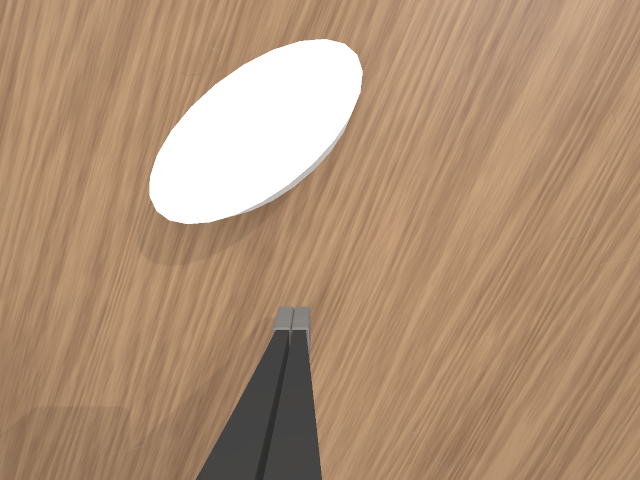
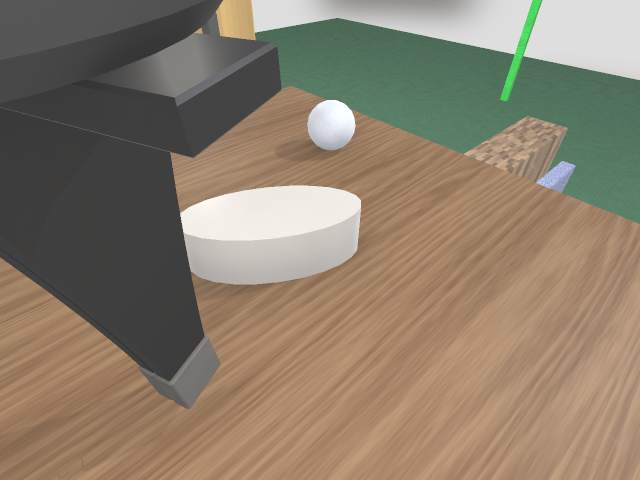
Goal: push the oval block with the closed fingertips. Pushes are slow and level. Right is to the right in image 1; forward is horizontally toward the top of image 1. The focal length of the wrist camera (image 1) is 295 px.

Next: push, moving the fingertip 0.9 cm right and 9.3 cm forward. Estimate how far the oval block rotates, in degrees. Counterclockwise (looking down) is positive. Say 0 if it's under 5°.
32

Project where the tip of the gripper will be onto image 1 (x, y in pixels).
[314, 107]
